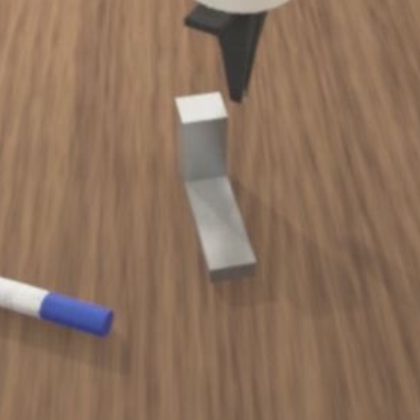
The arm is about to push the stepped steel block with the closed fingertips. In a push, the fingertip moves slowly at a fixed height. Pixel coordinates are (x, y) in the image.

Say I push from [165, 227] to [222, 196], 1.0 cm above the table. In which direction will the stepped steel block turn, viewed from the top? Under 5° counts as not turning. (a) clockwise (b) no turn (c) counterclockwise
c

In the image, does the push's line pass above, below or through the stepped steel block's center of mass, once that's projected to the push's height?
Below it

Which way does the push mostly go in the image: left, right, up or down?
right
